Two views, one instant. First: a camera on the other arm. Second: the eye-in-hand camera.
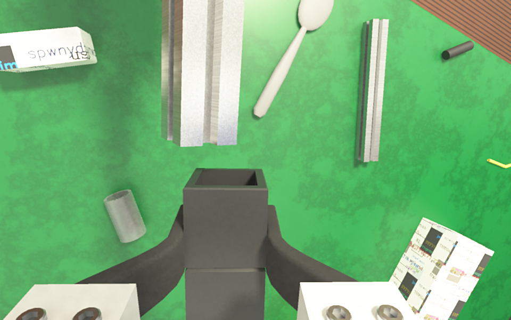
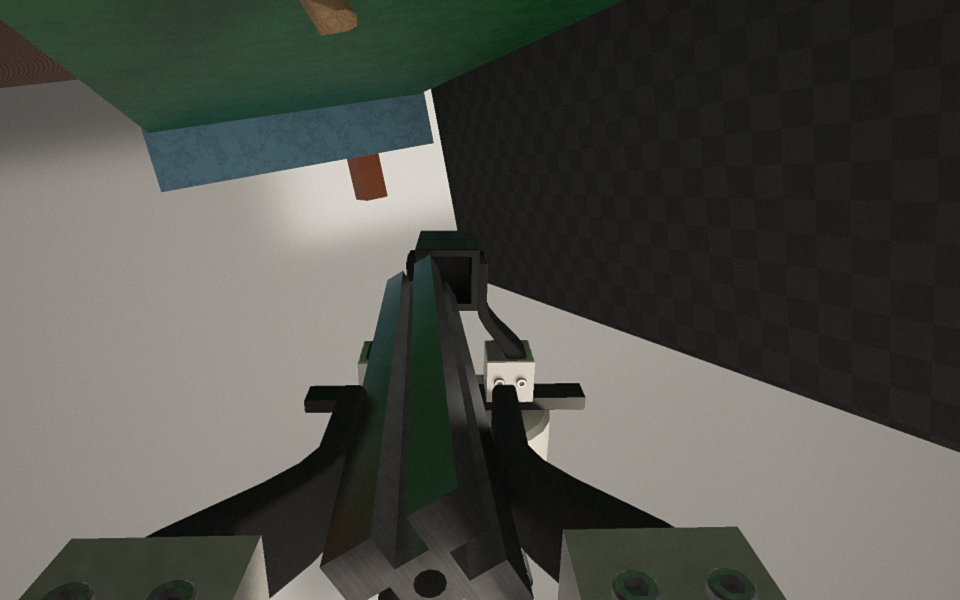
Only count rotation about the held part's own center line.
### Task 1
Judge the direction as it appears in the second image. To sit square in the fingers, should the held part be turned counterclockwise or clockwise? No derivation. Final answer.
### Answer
Clockwise

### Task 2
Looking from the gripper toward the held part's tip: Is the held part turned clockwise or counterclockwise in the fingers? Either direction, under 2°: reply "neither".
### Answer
Counterclockwise

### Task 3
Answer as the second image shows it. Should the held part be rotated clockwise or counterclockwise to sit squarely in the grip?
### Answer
Clockwise

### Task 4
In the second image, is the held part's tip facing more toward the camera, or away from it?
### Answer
Away

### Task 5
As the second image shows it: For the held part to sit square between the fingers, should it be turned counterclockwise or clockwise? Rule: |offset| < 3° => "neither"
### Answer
Clockwise
